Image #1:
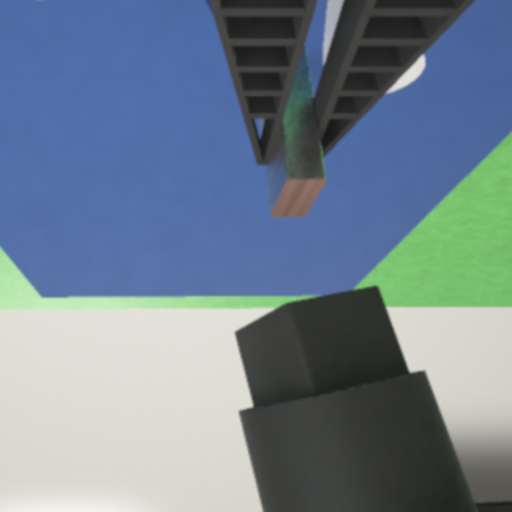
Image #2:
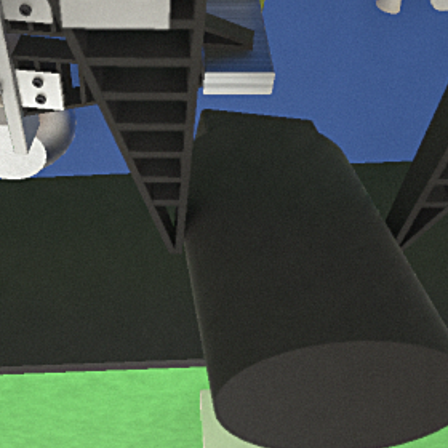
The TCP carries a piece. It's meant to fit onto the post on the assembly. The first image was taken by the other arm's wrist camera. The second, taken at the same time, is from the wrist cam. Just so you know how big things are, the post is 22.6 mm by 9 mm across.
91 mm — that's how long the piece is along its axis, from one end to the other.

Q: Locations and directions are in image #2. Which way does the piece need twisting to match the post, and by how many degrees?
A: Counterclockwise, 10°
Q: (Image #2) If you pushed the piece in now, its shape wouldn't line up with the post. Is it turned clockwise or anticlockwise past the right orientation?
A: It's turned clockwise past it.
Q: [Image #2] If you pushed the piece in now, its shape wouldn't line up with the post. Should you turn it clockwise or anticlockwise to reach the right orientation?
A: Turn it anticlockwise.
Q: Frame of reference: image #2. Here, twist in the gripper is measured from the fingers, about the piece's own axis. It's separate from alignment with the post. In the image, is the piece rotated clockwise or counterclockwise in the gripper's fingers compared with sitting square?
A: clockwise
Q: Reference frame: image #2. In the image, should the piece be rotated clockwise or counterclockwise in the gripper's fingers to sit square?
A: counterclockwise
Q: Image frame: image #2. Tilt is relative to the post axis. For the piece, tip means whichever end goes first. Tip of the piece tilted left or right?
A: Left
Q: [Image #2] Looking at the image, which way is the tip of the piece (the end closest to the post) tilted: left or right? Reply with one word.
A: left
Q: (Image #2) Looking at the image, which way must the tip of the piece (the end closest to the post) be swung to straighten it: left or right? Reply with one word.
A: right
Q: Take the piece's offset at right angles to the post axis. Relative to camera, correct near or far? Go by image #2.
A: Near
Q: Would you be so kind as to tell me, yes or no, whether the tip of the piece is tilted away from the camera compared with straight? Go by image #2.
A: Yes
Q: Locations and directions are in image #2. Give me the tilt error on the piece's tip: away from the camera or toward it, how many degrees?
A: Away from the camera, 11°
